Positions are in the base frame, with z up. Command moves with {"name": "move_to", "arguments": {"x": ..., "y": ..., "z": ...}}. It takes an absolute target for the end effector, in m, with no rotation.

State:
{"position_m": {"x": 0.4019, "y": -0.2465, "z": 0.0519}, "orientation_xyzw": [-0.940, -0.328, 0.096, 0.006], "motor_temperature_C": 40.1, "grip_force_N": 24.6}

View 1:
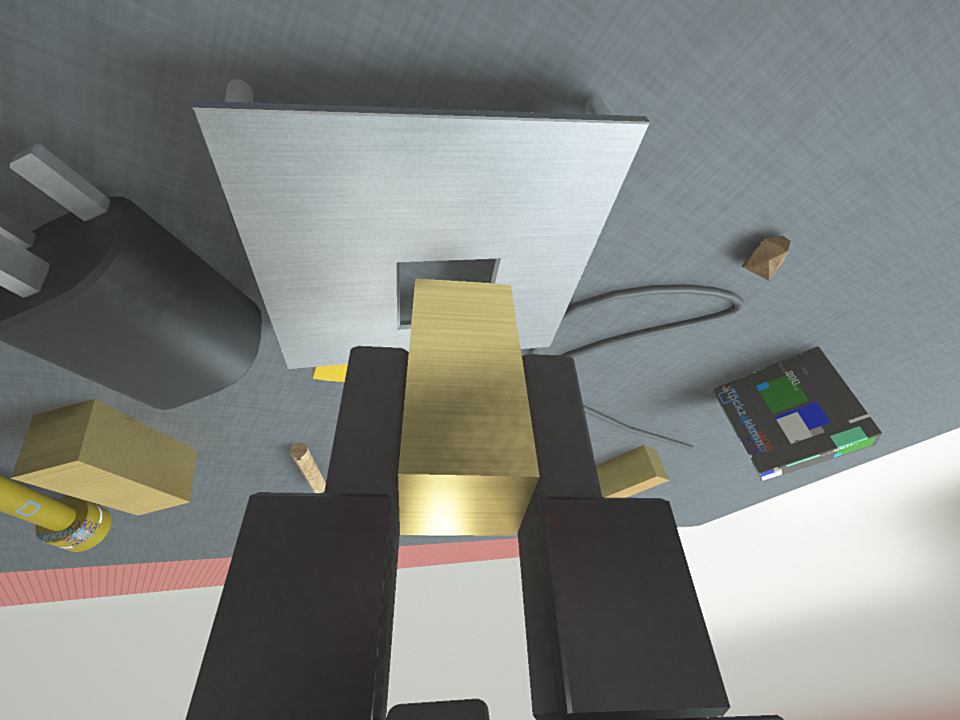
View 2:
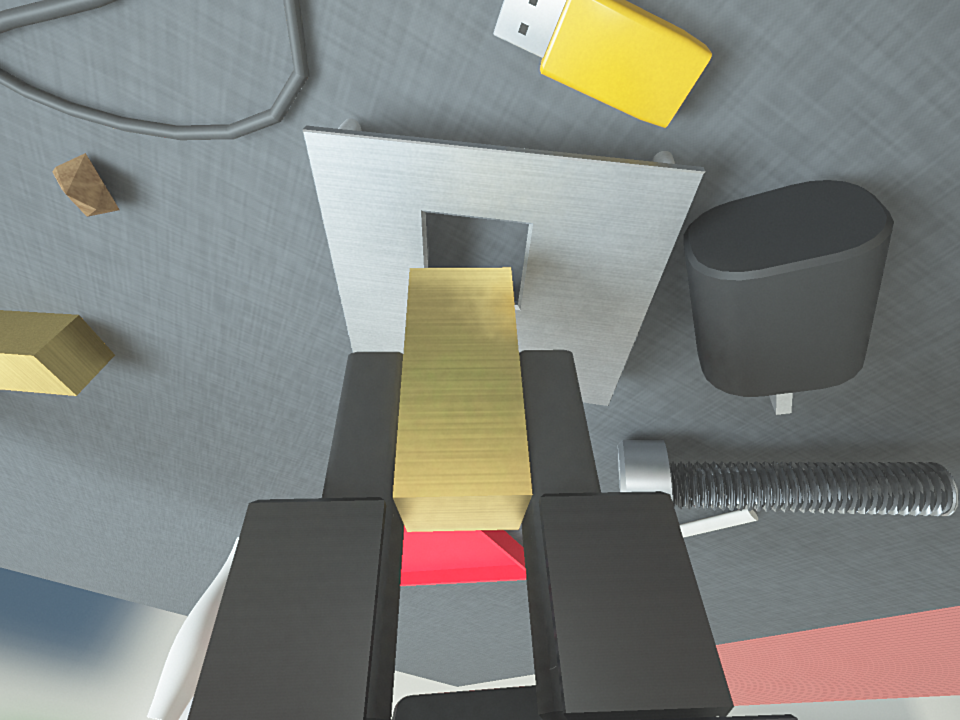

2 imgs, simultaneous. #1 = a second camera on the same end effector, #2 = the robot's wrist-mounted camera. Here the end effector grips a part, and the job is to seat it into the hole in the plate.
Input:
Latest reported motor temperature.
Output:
40.1 C

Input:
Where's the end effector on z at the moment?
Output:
0.0519 m

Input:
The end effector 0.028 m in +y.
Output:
{"name": "move_to", "arguments": {"x": 0.4019, "y": -0.2185, "z": 0.0519}}
